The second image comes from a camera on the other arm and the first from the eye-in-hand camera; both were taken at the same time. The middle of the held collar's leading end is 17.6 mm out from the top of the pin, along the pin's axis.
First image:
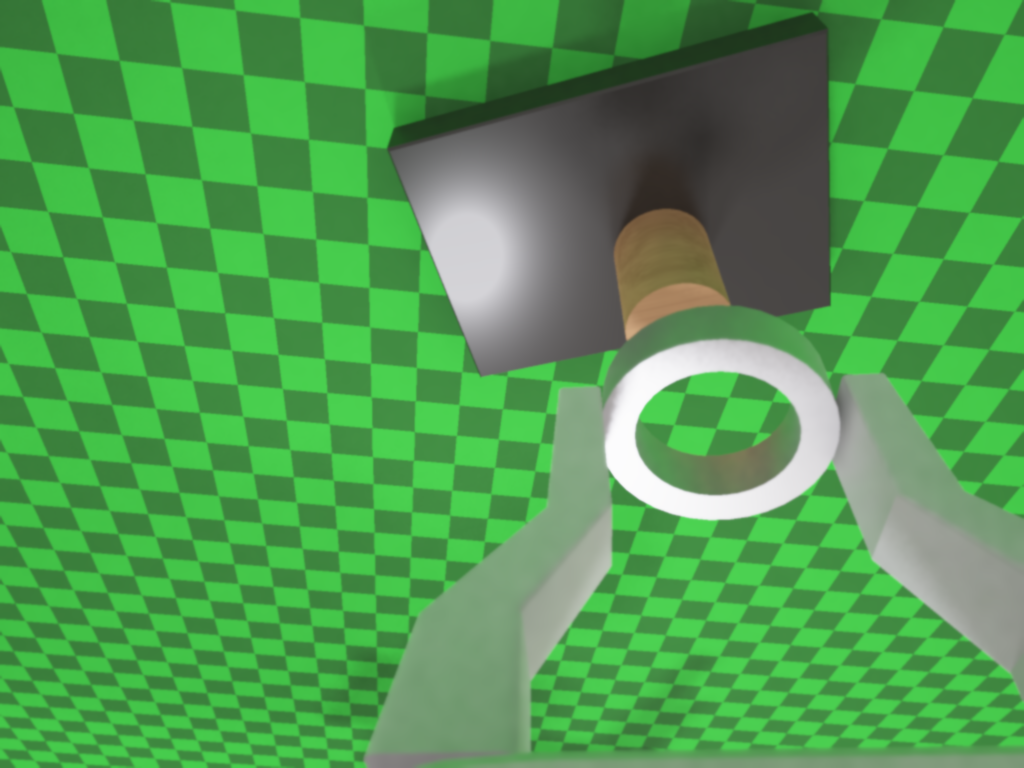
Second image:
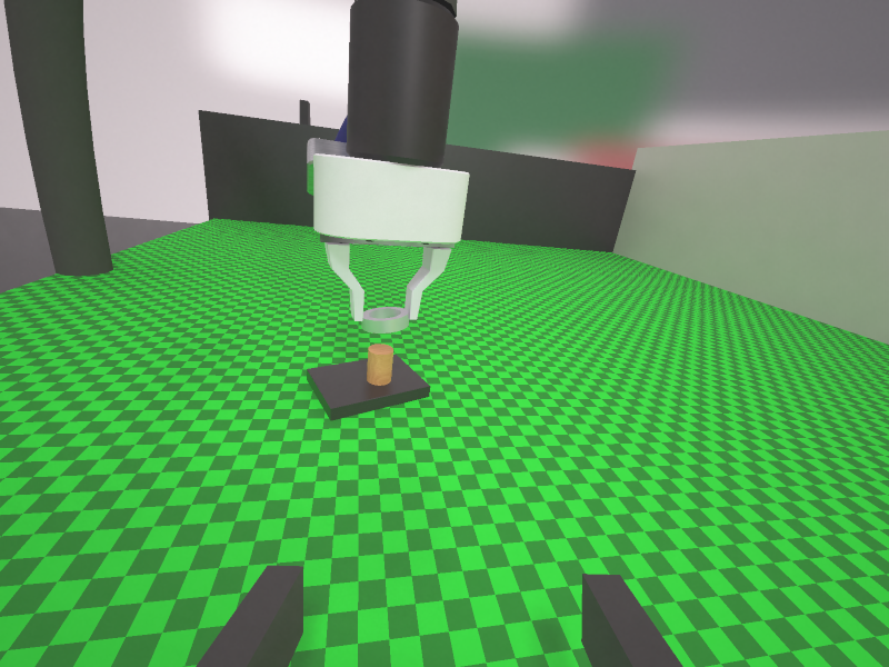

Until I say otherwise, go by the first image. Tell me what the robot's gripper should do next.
Swing the held collar's rear end 5° right and 7° away from the camera, pivoting on its leading end. Move the held collar 2.2 mm left. Then push it straight on.
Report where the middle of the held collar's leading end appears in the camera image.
[711, 398]
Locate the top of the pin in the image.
[679, 328]
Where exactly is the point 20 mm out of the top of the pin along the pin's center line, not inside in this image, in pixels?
[699, 411]
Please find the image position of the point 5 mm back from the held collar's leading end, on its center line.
[714, 419]
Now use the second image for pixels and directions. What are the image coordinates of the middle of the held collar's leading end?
[385, 325]
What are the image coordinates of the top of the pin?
[381, 349]
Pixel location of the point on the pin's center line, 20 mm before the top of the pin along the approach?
[382, 322]
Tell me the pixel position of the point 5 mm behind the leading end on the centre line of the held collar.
[385, 318]
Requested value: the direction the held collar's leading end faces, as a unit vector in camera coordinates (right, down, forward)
[0.04, 0.95, 0.32]
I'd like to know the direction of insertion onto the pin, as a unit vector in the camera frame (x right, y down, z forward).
[-0.11, 0.93, 0.36]
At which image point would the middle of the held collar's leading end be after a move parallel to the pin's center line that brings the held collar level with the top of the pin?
[384, 348]
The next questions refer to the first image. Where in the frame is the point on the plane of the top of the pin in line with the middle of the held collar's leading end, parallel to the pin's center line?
[692, 326]
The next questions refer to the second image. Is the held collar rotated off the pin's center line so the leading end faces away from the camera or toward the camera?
toward
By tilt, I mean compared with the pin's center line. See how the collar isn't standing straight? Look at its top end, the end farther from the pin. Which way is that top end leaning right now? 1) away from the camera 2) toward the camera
1
